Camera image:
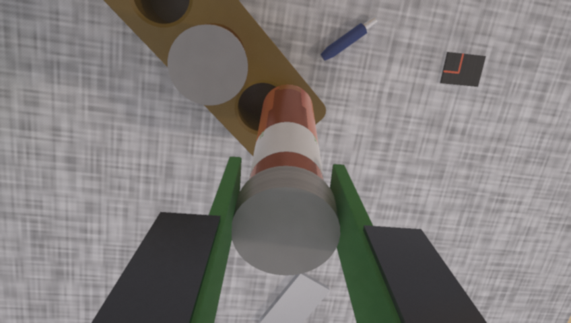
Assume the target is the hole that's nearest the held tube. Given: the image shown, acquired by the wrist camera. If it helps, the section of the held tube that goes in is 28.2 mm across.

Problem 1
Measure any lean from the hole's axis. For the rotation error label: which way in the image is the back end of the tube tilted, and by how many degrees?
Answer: Left, 8°
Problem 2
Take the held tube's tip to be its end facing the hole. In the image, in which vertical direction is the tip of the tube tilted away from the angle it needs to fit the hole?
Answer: Up
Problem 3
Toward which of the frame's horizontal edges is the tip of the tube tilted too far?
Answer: Toward the top edge
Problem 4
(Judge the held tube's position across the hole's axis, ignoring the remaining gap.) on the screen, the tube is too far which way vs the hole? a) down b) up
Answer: b
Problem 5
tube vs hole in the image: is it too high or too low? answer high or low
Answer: high
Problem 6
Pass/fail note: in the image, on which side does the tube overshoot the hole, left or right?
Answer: Right
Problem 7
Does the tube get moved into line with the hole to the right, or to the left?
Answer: left
